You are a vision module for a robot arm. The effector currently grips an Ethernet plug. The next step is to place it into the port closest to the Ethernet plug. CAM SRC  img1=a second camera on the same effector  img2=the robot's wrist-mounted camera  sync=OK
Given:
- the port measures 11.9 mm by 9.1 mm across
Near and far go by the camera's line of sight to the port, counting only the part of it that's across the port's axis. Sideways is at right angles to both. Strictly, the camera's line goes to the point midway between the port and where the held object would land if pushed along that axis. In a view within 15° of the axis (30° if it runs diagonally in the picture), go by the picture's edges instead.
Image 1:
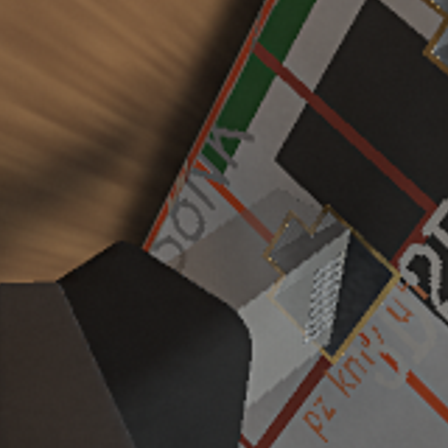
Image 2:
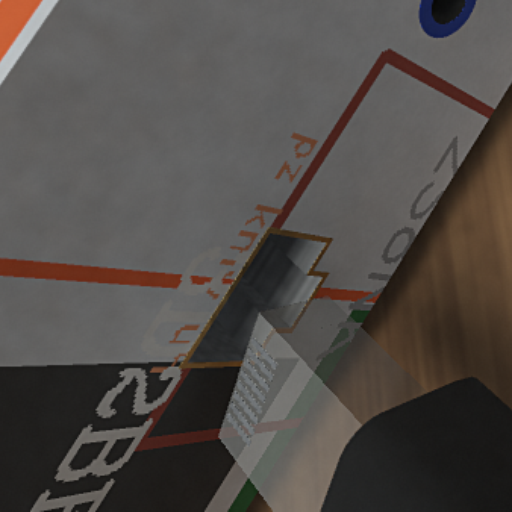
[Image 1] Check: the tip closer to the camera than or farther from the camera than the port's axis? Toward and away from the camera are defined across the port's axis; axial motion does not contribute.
closer

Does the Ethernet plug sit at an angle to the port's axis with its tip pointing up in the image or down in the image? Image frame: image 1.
up

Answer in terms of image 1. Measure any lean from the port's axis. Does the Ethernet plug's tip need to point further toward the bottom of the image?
Yes

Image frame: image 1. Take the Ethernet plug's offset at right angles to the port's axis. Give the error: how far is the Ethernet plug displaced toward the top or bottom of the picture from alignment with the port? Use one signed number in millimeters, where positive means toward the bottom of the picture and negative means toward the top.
-2.4 mm

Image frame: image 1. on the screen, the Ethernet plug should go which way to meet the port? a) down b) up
a

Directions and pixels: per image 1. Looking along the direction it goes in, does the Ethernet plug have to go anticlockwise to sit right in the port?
No

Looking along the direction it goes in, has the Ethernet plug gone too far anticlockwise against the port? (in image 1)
Yes

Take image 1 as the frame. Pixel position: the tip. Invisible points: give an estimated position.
x=305, y=264

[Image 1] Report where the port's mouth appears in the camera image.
x=330, y=286

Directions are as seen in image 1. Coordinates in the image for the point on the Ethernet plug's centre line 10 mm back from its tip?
x=222, y=325

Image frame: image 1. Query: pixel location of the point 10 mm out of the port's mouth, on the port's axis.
x=247, y=340

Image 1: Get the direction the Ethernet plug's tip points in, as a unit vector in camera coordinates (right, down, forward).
[0.76, -0.39, 0.52]

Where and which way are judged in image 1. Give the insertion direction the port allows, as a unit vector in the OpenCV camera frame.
[0.78, -0.35, 0.52]

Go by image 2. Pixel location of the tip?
x=273, y=362

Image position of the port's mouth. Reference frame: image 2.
x=260, y=299

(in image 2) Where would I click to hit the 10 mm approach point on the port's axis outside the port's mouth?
x=330, y=375

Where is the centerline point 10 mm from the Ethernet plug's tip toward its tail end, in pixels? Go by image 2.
x=343, y=443

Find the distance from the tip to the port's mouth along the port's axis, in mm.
3.5

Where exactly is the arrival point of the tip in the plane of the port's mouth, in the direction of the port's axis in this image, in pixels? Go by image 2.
x=250, y=336

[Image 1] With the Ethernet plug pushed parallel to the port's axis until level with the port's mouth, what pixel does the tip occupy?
x=334, y=246
